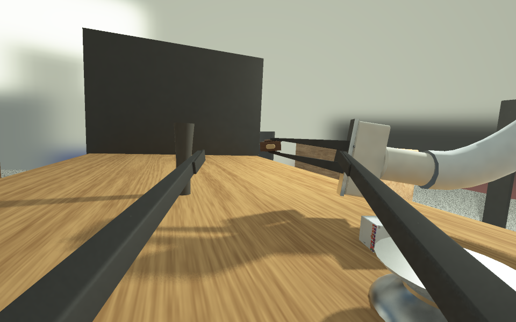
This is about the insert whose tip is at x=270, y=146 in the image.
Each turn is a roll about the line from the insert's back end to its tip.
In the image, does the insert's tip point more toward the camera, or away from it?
toward
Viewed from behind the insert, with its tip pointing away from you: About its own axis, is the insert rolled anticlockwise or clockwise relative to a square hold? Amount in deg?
clockwise, 12 deg
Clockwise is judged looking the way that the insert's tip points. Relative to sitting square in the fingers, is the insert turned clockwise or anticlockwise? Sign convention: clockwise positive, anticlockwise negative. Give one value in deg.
12
